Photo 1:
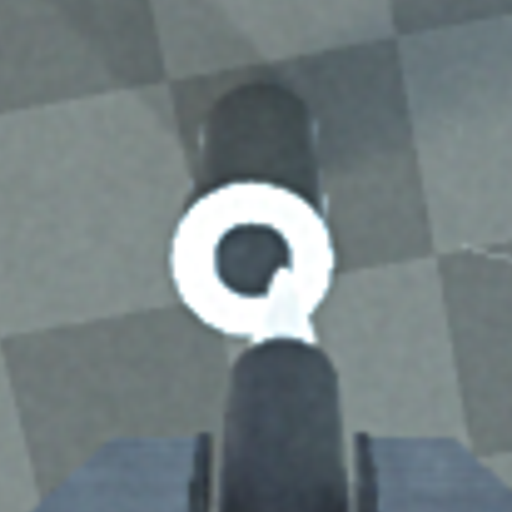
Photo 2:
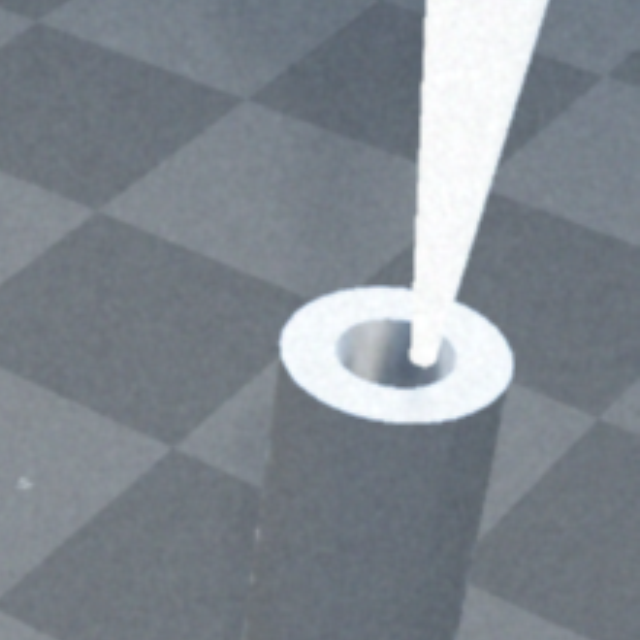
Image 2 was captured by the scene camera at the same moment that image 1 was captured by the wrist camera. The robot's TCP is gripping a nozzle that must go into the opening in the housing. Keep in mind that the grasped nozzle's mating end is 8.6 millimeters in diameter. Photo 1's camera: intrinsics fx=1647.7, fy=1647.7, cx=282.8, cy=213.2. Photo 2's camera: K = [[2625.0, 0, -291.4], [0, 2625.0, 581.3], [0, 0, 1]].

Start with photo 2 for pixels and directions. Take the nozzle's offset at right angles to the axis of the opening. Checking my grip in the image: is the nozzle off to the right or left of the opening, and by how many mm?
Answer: Right, 2.2 mm

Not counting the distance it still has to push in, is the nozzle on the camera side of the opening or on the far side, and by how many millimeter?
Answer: On the camera side, 3.2 mm.

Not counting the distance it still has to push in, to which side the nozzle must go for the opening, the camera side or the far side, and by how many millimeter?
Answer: To the far side, 3.2 mm.
